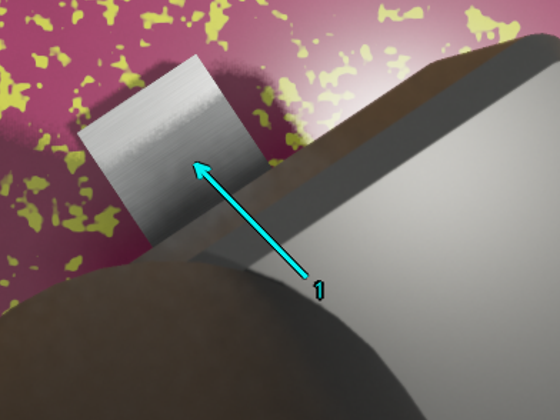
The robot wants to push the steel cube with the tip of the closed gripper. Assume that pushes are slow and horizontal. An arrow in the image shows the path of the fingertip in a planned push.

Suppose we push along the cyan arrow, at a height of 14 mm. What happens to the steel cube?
It slides along with almost no turn.
